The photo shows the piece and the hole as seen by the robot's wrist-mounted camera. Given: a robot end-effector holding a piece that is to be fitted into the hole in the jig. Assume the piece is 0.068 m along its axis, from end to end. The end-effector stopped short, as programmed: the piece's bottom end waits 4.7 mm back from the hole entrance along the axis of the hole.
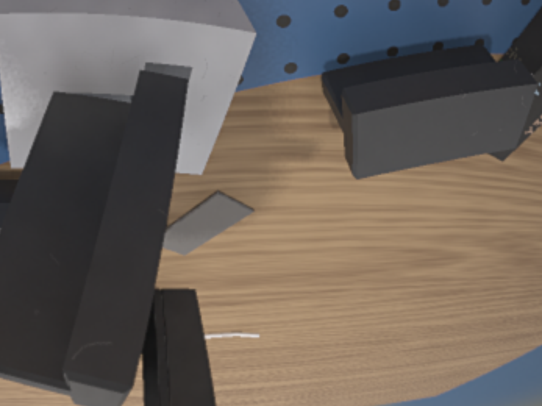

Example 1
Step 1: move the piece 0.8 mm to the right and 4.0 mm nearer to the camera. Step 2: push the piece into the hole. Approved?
No. That move goes the wrong way. Tilt the piece's tail end 15° to the right, pivoting on its tip. Twist it 4° clockwise, as seen from its tail end. Shift the piece 0.8 mm to the right and 4.0 mm further from the camera. Then slide it straight in.
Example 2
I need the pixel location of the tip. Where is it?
(117, 110)
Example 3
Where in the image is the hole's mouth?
(120, 109)
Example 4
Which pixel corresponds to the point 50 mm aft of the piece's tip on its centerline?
(66, 294)
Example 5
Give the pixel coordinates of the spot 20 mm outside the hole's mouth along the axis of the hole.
(126, 165)
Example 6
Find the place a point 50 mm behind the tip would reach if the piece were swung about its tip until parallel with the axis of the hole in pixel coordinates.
(132, 295)
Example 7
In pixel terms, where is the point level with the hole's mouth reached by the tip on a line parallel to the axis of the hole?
(115, 98)
